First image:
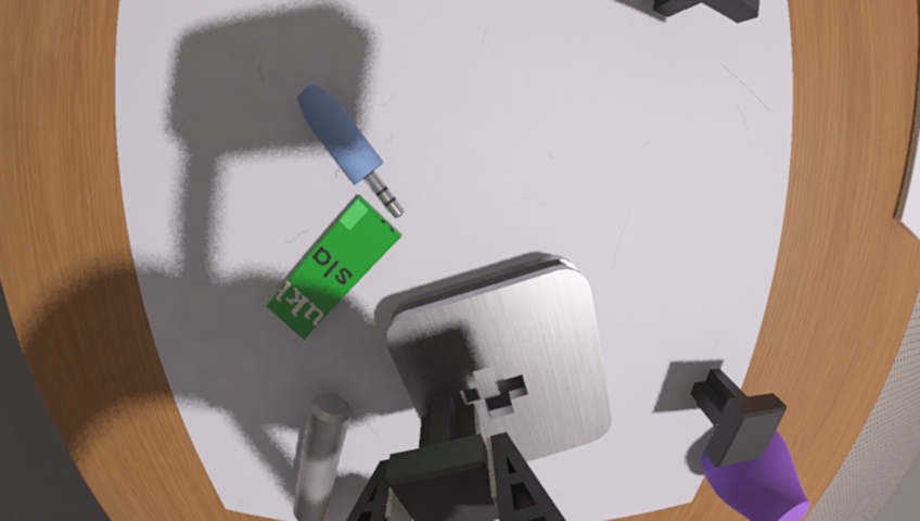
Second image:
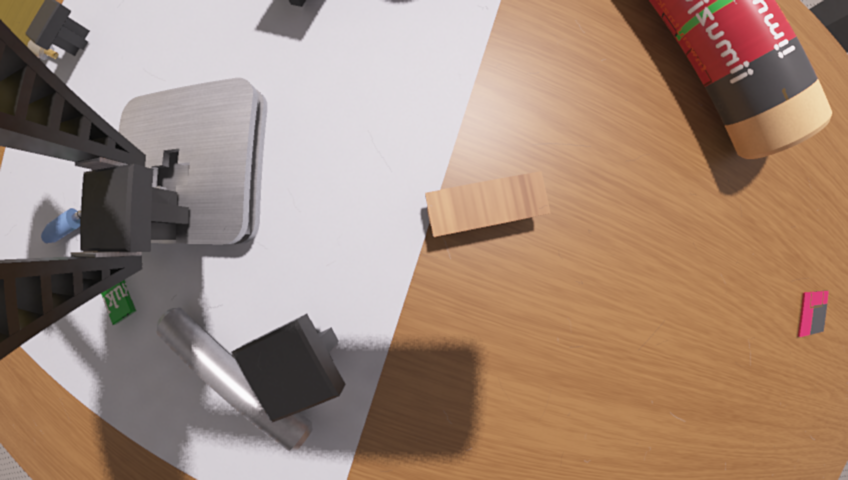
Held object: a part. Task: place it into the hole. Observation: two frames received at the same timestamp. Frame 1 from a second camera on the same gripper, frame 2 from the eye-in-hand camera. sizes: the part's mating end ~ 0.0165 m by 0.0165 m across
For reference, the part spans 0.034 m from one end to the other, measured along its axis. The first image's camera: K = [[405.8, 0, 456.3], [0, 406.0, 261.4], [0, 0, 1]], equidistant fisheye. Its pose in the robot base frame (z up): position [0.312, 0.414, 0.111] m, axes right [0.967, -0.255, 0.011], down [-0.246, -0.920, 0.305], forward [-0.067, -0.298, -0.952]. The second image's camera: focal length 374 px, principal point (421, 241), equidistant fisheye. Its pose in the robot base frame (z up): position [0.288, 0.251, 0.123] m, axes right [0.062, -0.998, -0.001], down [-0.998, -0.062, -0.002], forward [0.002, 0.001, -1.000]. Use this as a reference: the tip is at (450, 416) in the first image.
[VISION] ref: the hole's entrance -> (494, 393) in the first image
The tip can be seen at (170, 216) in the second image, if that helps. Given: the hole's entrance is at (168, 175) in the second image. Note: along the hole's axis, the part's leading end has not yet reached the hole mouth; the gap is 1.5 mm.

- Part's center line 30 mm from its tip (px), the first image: (450, 492)
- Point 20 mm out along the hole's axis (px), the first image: (501, 438)
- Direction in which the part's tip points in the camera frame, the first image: [-0.01, -0.31, 0.95]
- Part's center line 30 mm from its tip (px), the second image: (110, 210)
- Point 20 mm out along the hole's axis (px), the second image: (132, 165)
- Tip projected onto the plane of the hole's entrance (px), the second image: (172, 216)
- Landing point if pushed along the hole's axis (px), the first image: (450, 413)
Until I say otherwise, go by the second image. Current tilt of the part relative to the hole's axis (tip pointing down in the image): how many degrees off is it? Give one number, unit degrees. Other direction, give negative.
0
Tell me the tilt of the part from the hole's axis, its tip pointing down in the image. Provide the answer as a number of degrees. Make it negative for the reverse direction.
0
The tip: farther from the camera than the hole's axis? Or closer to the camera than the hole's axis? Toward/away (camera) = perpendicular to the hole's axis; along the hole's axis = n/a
Closer
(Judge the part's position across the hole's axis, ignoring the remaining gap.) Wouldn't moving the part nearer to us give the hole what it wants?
No
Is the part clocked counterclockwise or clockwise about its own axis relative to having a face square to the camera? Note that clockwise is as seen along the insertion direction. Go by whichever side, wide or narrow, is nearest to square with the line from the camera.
Counterclockwise
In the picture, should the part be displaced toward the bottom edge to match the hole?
No
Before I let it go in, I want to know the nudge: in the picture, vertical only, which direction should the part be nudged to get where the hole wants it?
Up
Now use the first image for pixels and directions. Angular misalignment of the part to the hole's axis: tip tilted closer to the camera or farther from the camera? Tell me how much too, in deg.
0°
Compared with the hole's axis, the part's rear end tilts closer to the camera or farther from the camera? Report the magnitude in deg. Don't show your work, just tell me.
0°
